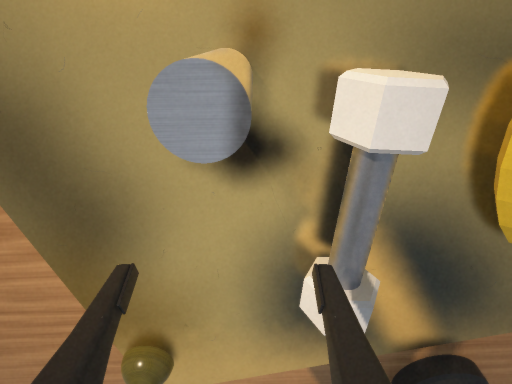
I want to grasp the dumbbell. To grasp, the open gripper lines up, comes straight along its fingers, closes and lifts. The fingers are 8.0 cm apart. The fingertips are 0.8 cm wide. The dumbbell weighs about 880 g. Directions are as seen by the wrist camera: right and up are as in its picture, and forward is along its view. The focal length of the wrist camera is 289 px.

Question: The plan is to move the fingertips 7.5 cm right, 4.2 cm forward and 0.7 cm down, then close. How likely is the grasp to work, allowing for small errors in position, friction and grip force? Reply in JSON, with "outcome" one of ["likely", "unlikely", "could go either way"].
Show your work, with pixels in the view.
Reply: Open fingertips: (291, 260) and (424, 260)
Their height above the table: 4.2 cm
Way in: clear.
Between the pads: nothing. They close 0.5 cm short of it.
Answer: {"outcome": "unlikely"}

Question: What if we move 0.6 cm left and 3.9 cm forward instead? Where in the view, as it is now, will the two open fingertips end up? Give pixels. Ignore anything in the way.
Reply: (153, 250) and (289, 250)

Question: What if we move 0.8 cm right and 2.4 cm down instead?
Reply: (155, 321) and (331, 321)

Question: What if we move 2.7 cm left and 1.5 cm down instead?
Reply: (77, 300) and (253, 300)

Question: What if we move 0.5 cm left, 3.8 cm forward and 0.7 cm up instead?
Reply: (154, 238) and (291, 239)

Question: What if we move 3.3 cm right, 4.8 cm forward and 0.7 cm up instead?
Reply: (221, 236) and (350, 236)

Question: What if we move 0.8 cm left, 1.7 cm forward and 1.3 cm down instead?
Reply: (134, 284) and (290, 284)
